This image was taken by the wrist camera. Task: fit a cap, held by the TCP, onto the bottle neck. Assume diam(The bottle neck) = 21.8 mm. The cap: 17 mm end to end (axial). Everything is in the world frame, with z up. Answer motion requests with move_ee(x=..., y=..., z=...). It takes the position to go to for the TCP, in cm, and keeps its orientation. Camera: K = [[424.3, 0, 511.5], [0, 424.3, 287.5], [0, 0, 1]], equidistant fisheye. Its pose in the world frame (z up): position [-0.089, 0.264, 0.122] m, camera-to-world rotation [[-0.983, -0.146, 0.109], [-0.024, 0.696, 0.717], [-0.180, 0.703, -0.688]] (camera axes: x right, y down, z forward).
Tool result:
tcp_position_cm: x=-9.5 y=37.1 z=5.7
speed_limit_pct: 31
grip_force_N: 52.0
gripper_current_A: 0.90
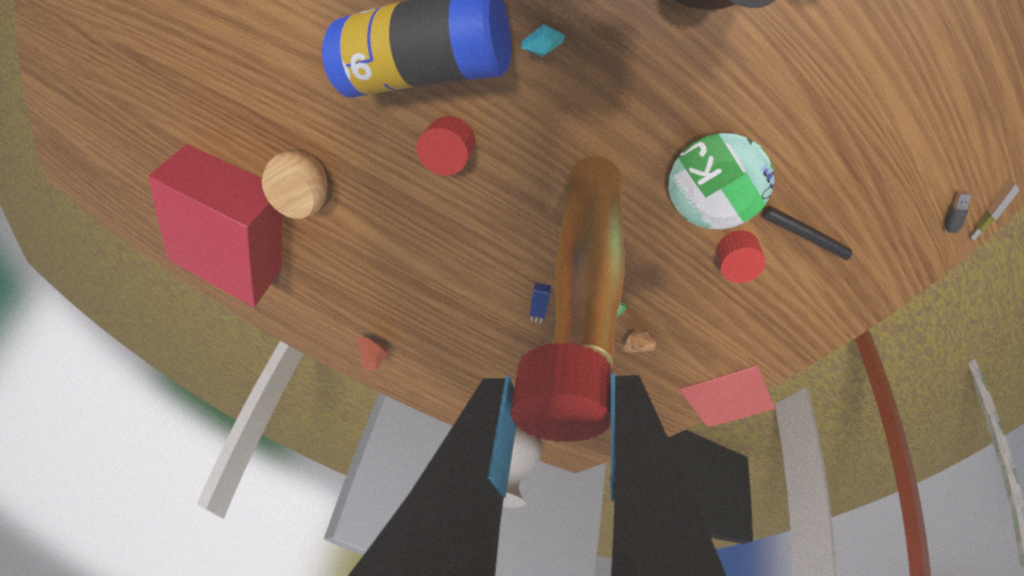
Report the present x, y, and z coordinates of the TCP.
x=-9.5 y=37.1 z=5.7
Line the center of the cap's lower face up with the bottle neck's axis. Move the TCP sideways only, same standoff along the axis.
move_ee(x=-10.1, y=38.3, z=5.7)
